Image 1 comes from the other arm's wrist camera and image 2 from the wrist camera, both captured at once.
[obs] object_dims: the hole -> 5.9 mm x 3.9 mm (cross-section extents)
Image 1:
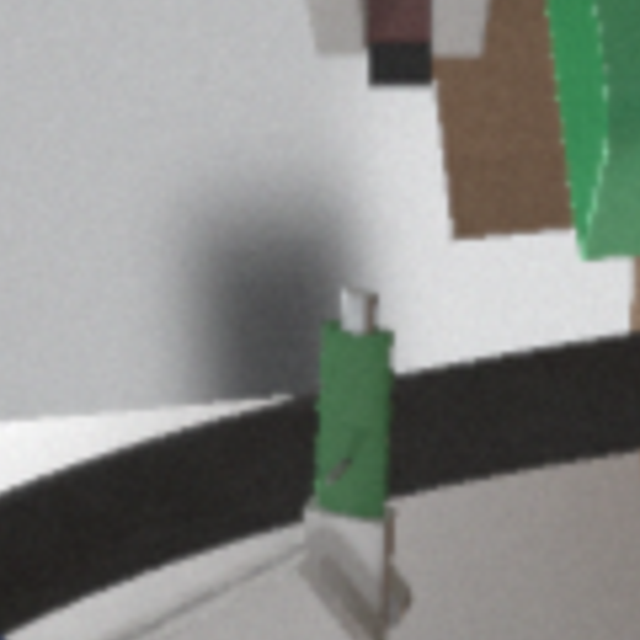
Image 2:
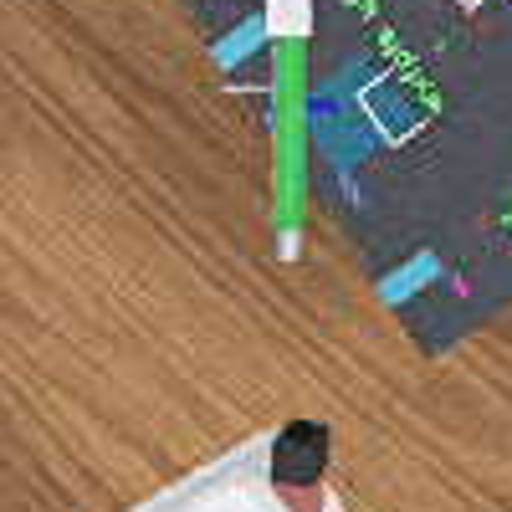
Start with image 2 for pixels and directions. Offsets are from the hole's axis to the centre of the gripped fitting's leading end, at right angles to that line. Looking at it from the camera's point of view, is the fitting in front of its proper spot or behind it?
front
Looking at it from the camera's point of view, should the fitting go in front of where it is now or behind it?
behind
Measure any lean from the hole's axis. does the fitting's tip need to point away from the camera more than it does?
no
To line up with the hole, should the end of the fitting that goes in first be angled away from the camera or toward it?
toward
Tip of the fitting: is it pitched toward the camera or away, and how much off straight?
Away, 1.9°
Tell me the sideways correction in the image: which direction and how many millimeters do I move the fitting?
Right, 4 mm
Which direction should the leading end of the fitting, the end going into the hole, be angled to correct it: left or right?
left
